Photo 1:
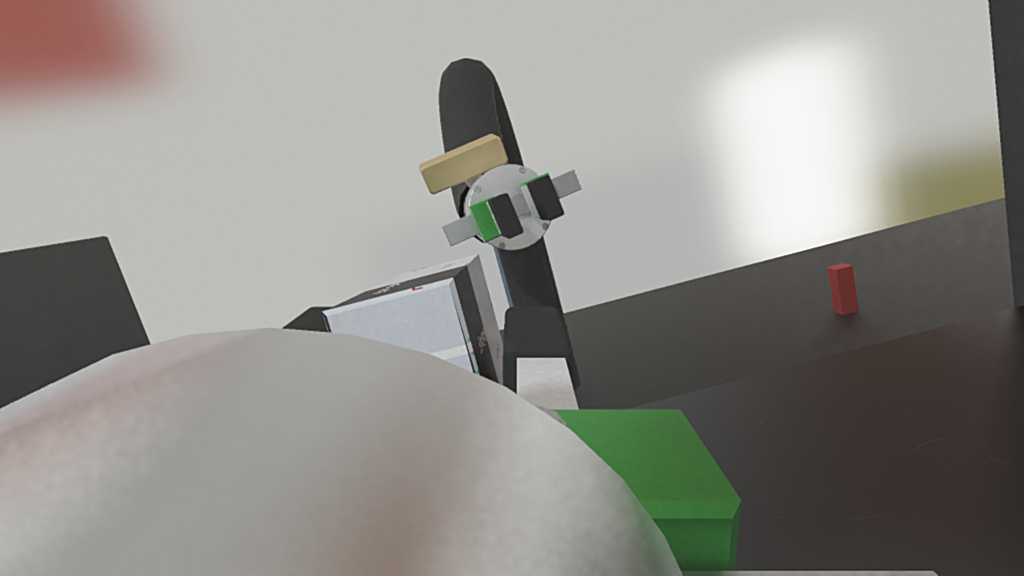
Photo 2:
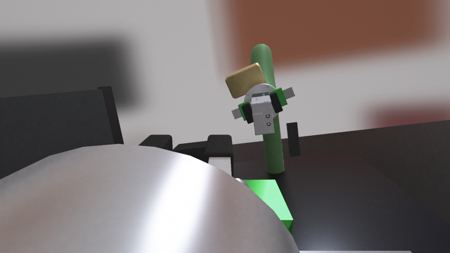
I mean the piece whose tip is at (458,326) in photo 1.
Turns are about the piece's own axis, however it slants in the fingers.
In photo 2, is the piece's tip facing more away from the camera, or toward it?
Toward
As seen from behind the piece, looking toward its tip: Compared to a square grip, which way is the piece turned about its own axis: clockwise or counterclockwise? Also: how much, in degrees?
15 degrees counterclockwise
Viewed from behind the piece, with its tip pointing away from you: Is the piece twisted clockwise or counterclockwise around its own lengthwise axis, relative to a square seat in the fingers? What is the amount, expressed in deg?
15 degrees counterclockwise
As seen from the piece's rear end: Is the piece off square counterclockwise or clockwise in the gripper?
Counterclockwise
